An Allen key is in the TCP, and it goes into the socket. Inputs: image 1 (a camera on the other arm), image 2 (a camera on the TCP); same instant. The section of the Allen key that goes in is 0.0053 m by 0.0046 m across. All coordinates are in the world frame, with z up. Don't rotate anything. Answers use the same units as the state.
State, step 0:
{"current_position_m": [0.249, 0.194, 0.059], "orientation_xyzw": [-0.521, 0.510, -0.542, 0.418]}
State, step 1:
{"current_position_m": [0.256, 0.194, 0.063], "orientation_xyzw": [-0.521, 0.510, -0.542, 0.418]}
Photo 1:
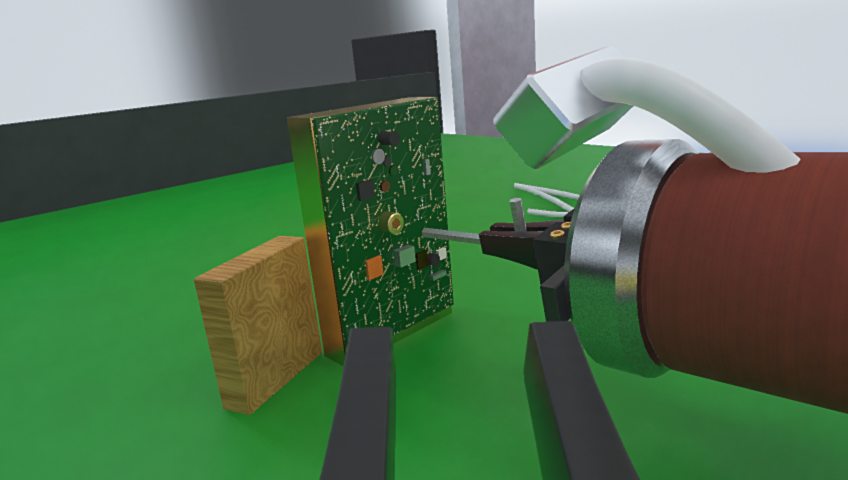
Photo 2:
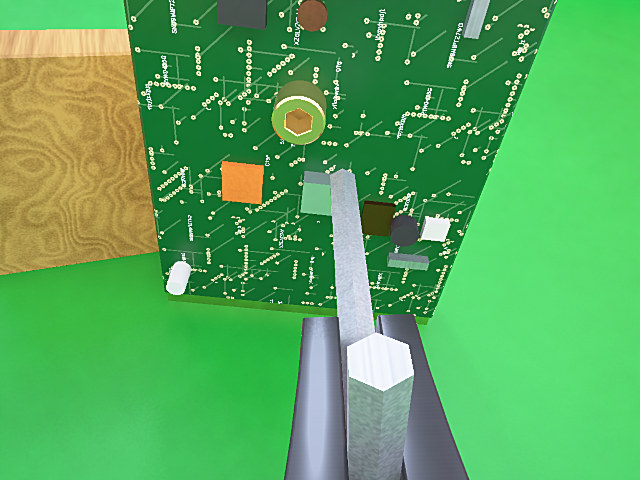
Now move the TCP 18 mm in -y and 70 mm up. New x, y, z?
[0.256, 0.176, 0.133]
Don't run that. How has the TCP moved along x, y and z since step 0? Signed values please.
[0.007, 0.000, 0.004]
